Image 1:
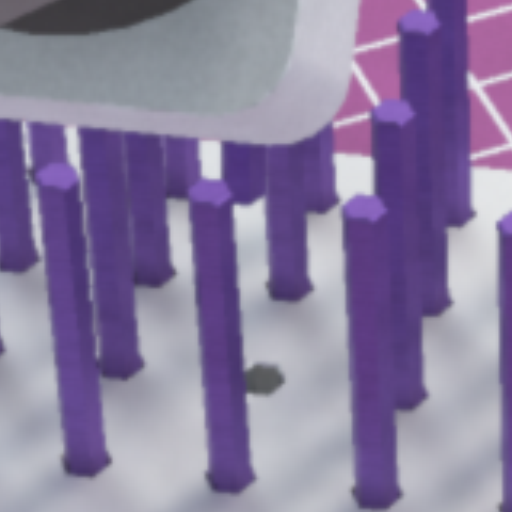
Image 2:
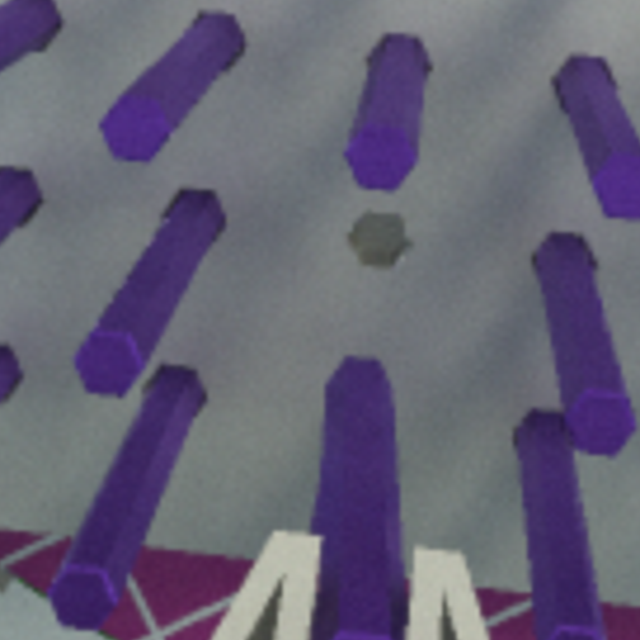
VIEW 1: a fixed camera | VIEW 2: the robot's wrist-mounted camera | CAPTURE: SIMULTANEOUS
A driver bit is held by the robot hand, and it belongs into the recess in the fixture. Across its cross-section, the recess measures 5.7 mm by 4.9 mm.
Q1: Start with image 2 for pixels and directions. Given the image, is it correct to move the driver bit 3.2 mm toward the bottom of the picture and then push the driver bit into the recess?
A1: No. That move goes the wrong way. Swing the driver bit's back end 3 degrees left, pivoting on its leading end. Shift the driver bit 3.2 mm toward the top of the picture. Then guide it straight in.
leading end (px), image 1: [242, 194]
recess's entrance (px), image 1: [260, 378]
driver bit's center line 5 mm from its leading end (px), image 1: [242, 160]
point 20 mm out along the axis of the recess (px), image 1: [252, 250]
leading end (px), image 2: [359, 386]
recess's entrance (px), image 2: [379, 240]
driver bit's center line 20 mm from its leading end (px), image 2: [359, 477]
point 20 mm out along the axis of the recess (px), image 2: [369, 301]
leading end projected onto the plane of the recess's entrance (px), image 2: [376, 276]
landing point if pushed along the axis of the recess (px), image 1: [256, 397]
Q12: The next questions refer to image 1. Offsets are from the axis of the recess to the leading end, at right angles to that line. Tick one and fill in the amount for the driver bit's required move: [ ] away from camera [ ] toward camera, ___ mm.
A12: Away from camera, 3.1 mm
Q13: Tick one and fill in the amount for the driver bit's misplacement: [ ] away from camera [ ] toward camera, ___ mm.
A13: Toward camera, 3.1 mm
